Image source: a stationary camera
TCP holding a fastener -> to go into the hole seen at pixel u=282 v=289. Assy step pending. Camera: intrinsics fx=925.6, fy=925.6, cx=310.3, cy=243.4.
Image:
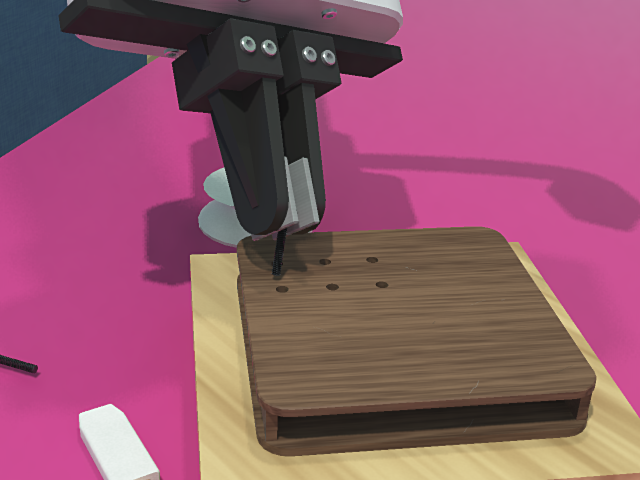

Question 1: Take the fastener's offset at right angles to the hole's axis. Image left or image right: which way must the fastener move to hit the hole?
Image right

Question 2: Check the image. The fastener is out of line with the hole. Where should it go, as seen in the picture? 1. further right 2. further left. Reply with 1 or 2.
1

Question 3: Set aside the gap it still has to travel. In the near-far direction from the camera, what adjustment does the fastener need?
Move it nearer the camera.

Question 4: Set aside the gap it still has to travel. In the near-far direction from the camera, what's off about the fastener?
It's too far from the camera.

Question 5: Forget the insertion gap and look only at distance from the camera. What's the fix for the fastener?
Move it toward the camera.

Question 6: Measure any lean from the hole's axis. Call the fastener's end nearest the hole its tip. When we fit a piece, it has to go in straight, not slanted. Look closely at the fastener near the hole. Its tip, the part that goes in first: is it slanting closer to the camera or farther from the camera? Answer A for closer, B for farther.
A

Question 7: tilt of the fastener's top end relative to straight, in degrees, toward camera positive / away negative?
-18°

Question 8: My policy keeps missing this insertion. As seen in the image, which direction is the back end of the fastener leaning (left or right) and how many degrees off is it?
Right, 7 degrees
